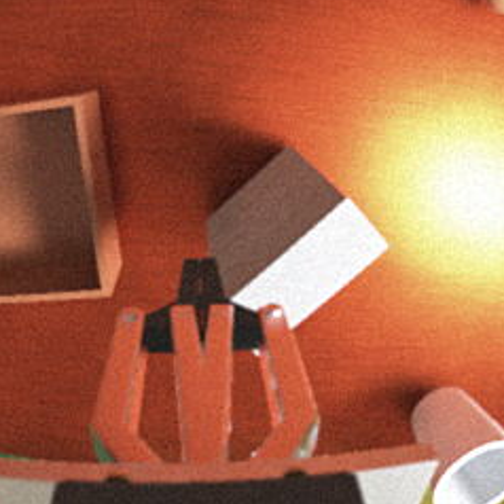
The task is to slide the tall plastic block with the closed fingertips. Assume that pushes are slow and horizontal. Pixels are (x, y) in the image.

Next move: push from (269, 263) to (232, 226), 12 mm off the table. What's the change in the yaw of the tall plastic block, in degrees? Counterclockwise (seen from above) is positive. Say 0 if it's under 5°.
-33
